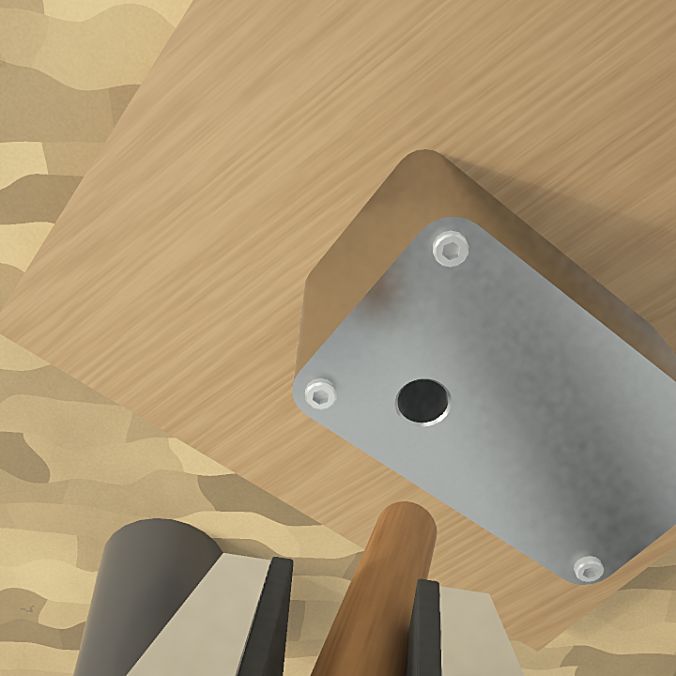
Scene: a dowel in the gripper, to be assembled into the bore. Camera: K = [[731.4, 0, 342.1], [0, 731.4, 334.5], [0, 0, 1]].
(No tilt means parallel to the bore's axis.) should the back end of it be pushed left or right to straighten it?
right

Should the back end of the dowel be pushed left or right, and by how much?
Right, 9°

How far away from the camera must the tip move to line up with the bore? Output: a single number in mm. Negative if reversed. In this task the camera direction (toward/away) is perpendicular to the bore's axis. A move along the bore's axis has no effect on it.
+3.3

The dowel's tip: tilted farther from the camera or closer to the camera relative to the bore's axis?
farther

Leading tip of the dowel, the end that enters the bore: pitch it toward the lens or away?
Toward the lens

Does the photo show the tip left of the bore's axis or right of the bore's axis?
left

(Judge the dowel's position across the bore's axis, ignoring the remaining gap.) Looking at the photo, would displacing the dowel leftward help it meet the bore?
No
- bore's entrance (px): (423, 403)
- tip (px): (406, 530)
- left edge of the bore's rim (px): (397, 406)
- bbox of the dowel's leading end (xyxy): [376, 501, 436, 559]
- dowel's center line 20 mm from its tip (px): (382, 605)
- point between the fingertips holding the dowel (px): (346, 633)
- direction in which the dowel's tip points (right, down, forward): [0.22, -0.15, 0.97]
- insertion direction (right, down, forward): [0.00, -0.46, 0.89]
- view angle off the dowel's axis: 25 deg
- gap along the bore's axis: 35.3 mm
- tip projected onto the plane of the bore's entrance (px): (391, 391)
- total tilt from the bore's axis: 22 deg
